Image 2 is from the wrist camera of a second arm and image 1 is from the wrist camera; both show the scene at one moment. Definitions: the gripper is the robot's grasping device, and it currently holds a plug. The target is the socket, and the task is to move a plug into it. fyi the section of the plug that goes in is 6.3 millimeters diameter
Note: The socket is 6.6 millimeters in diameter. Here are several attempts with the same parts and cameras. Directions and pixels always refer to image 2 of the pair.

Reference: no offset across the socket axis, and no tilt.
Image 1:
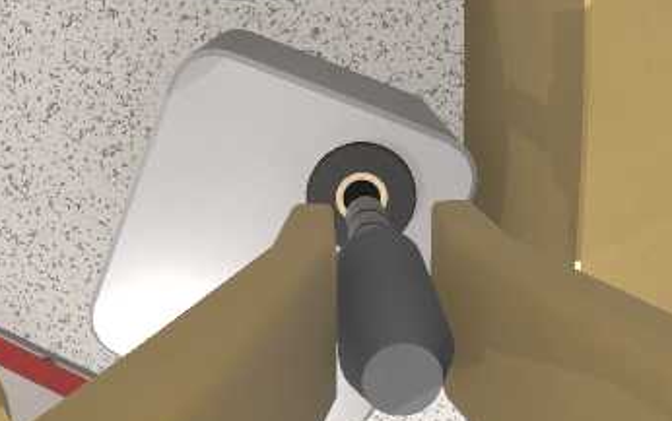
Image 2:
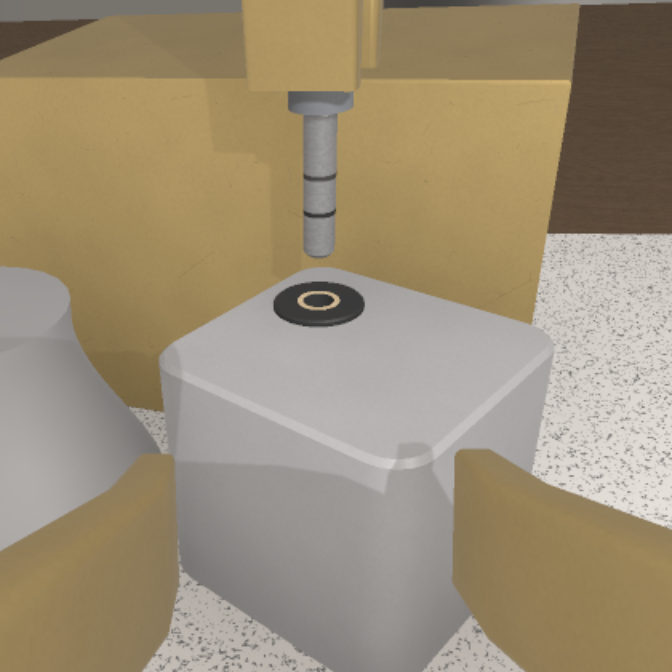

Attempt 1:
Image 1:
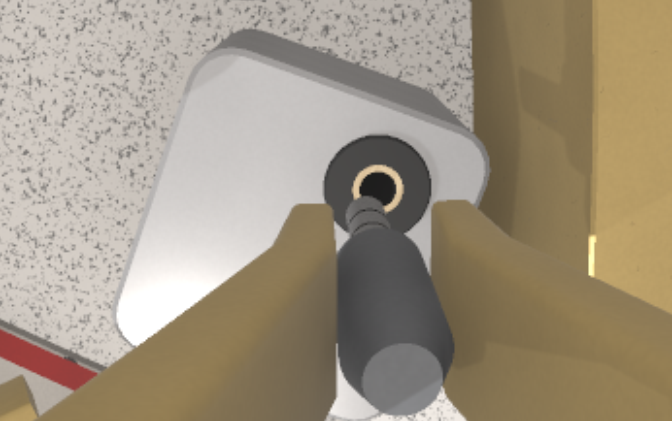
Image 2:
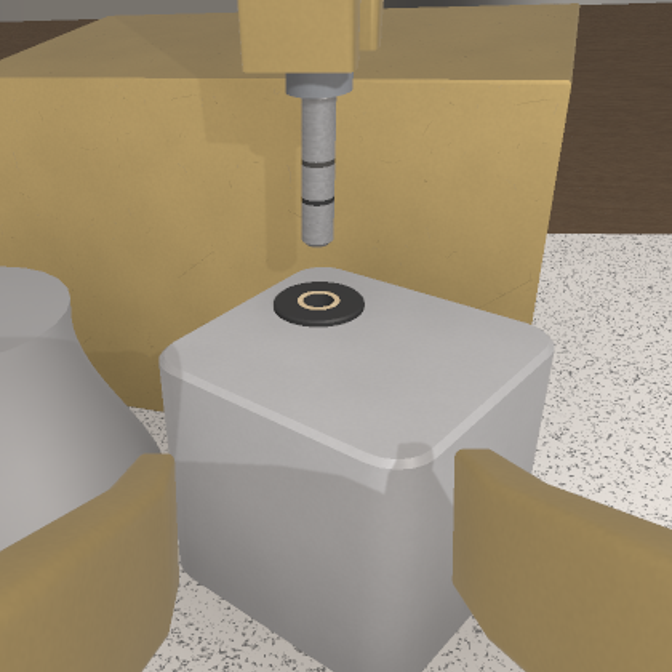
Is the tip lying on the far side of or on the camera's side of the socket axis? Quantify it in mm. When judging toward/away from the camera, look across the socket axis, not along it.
Camera's side, 3.1 mm
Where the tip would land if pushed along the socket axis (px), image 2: (316, 307)

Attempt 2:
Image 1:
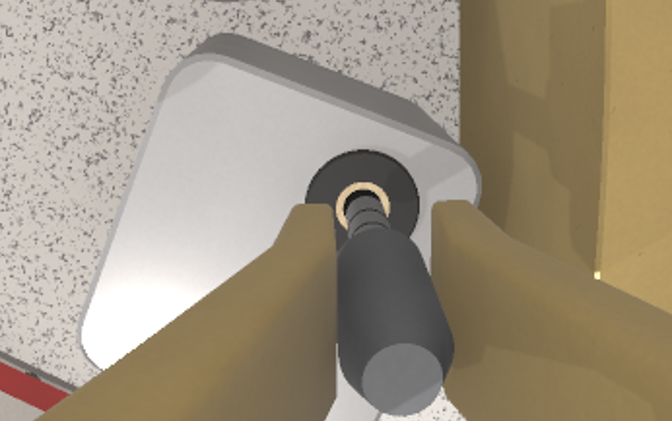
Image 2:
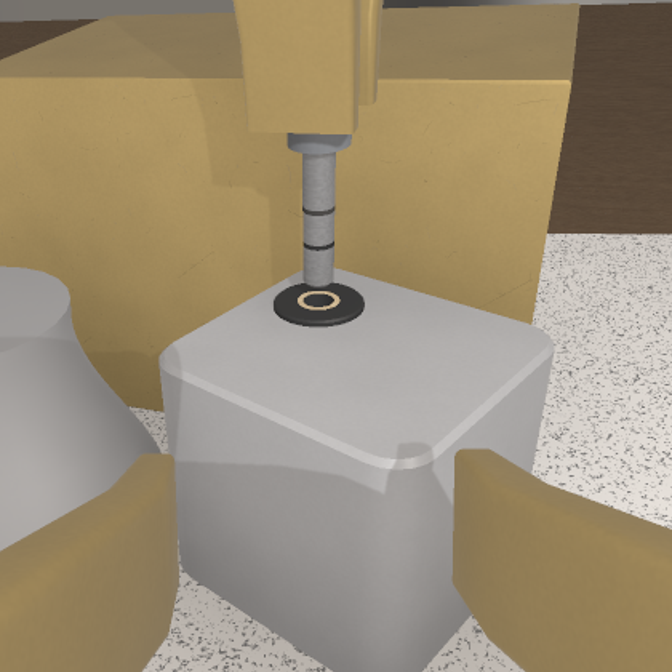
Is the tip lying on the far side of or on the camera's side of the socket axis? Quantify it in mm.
Far side, 0.1 mm
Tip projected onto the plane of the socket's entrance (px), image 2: (318, 300)
